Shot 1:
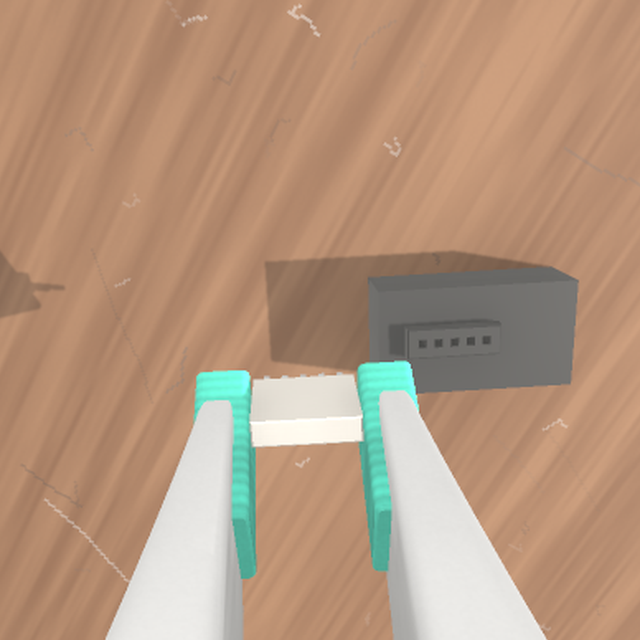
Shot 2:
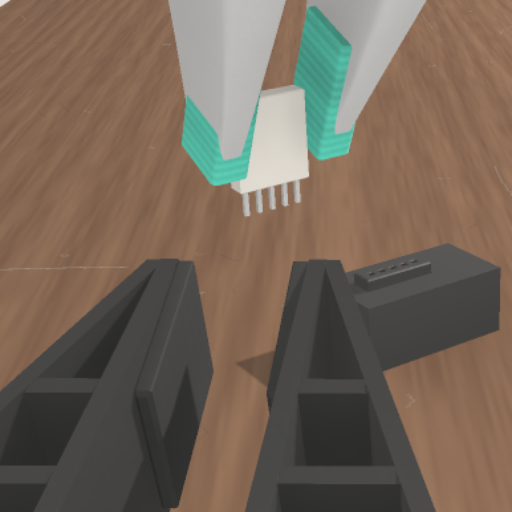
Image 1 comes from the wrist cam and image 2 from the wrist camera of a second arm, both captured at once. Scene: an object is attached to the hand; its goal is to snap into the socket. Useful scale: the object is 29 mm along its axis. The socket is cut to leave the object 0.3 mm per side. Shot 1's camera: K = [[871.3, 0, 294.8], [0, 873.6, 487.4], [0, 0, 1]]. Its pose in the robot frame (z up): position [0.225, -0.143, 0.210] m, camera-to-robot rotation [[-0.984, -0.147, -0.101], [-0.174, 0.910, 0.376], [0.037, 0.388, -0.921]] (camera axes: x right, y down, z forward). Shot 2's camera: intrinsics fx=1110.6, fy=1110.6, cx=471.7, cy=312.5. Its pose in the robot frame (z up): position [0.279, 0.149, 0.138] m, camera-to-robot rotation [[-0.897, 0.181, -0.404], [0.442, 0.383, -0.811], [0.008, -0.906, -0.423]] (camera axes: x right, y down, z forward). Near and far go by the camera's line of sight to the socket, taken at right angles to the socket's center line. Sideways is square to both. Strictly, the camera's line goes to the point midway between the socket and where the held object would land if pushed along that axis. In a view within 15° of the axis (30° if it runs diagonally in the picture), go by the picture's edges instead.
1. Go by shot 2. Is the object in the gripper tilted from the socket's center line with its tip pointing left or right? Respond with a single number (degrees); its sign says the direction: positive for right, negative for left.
0
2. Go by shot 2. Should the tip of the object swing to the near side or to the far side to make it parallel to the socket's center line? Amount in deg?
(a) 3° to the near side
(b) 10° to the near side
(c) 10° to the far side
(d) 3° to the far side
a
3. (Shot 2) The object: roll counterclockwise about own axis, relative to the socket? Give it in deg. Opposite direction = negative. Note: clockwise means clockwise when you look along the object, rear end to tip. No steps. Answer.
0
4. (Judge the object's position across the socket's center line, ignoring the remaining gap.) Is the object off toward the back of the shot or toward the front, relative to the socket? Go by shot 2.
Toward the front
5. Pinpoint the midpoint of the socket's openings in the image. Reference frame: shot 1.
(454, 342)
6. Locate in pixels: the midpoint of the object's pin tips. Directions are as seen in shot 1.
(303, 376)
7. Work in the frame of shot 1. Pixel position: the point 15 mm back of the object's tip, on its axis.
(304, 403)
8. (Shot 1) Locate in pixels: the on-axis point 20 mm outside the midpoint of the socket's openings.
(475, 366)
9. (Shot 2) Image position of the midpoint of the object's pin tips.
(272, 208)
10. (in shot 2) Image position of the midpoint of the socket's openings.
(392, 267)
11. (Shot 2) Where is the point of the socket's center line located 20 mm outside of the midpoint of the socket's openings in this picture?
(391, 196)
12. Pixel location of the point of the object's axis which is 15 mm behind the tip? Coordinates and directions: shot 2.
(268, 149)
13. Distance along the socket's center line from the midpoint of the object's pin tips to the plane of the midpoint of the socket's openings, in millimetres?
23.9 mm
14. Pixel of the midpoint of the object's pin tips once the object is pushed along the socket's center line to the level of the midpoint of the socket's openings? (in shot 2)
(279, 298)
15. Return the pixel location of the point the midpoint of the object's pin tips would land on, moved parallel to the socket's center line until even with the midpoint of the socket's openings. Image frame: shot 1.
(298, 347)
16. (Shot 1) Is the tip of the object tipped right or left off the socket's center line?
Right
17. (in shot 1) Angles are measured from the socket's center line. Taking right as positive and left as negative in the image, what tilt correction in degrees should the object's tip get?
-3°
